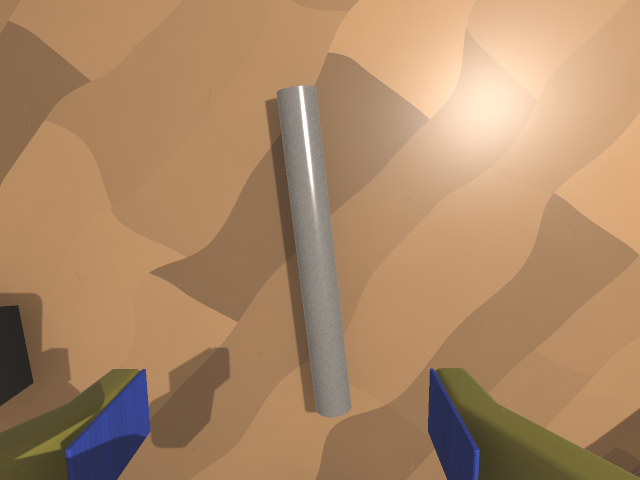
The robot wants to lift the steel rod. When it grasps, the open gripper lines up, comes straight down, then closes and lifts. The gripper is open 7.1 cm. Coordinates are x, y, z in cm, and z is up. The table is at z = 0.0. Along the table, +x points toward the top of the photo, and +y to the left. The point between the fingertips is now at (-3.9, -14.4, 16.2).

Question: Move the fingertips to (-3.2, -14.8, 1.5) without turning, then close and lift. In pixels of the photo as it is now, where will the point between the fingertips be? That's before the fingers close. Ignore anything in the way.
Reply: (316, 259)

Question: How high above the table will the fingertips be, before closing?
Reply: 1.5 cm

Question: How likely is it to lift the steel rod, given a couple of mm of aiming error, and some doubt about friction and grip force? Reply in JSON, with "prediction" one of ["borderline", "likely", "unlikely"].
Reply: {"prediction": "borderline"}

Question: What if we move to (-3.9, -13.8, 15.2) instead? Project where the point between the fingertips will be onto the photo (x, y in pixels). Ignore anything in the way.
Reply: (268, 380)

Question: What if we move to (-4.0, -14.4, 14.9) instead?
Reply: (291, 382)

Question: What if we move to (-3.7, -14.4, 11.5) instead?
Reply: (299, 327)

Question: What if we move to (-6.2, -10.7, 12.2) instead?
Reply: (196, 400)

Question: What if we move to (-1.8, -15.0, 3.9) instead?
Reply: (320, 242)

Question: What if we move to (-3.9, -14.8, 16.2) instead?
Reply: (303, 400)
